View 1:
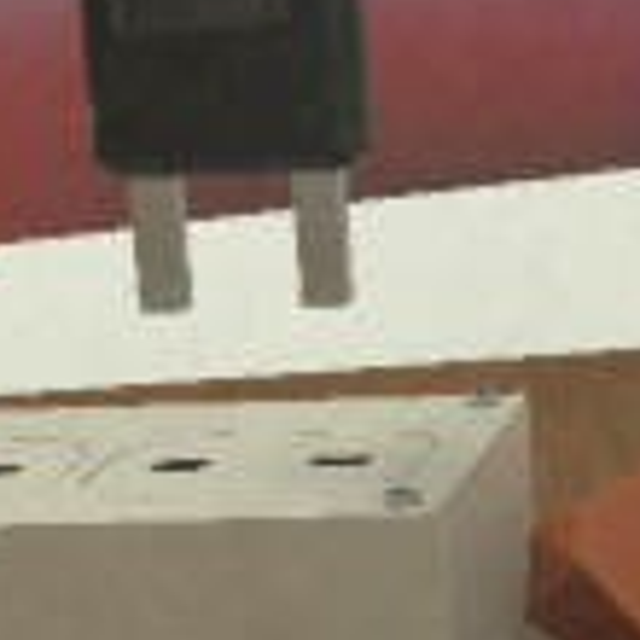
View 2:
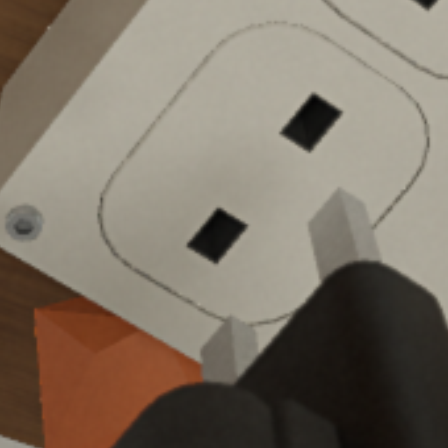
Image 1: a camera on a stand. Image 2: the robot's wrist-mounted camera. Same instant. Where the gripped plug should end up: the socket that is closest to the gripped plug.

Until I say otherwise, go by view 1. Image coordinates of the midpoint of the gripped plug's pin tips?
(247, 308)
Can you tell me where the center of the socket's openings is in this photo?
(260, 463)
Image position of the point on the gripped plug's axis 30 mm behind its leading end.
(228, 85)
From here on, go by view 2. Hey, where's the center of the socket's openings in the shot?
(263, 180)
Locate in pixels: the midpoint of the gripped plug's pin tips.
(280, 274)
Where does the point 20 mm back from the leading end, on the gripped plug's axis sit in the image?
(301, 391)
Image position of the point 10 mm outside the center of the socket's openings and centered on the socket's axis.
(271, 221)
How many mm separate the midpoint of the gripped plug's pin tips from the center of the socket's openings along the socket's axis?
21.1 mm
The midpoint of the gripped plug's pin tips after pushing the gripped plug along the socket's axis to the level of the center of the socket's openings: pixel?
(264, 180)
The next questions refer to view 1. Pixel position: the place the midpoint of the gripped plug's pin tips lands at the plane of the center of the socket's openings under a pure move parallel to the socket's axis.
(260, 462)
